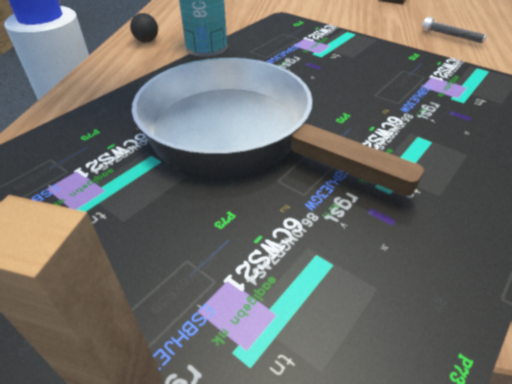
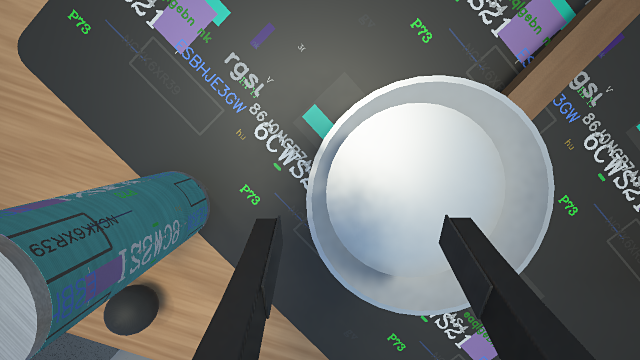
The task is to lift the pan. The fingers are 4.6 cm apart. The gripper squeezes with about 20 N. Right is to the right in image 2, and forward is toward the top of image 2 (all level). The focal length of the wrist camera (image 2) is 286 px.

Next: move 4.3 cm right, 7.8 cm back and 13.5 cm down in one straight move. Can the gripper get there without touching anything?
No.

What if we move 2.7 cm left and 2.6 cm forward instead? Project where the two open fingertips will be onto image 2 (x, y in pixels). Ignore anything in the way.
[182, 139] and [348, 137]

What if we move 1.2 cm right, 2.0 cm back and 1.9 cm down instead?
[324, 265] and [451, 265]
